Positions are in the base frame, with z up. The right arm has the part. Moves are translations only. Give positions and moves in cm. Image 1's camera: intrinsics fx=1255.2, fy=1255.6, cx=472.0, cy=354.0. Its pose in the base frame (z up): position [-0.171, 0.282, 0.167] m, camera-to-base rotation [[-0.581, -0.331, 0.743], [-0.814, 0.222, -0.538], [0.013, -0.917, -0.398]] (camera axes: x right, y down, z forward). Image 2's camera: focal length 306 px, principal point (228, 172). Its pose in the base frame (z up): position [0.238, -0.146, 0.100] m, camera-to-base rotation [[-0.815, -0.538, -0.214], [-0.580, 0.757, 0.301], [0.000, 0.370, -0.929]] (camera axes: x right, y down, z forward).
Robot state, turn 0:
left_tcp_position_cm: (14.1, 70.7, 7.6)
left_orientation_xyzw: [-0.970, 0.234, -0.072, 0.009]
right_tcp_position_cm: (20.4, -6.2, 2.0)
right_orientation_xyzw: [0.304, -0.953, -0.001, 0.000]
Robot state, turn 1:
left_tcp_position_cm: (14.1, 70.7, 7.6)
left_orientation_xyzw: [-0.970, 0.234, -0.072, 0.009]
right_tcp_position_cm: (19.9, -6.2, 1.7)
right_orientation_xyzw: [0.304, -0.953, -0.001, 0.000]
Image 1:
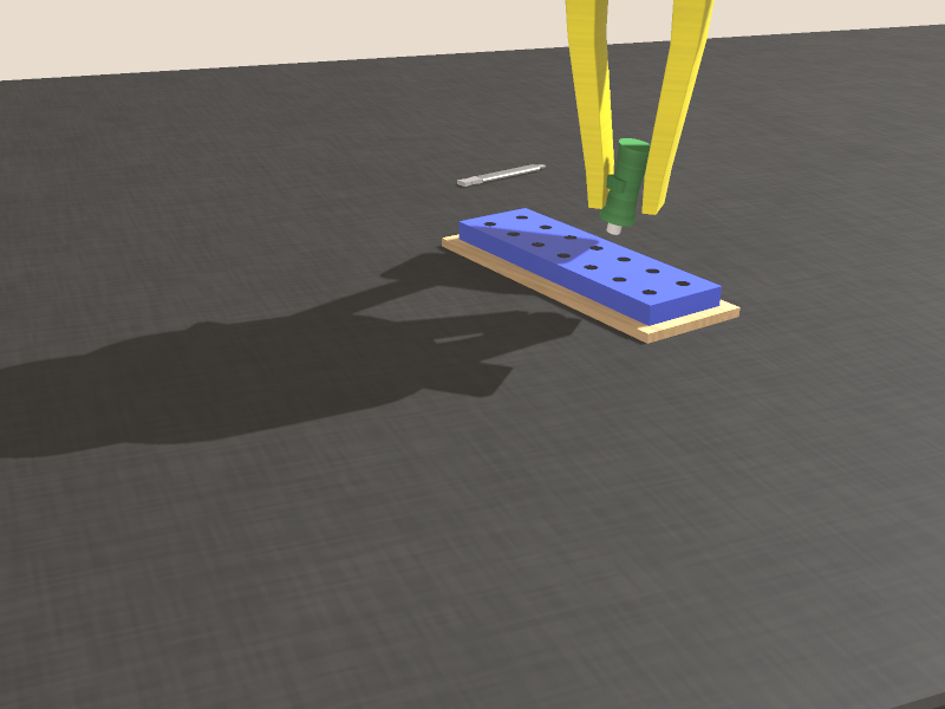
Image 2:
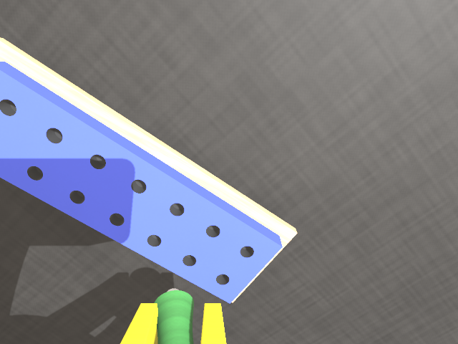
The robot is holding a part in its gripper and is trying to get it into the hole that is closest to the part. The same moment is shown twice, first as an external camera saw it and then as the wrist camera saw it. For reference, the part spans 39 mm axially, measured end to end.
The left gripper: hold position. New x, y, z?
(14.1, 70.7, 7.6)
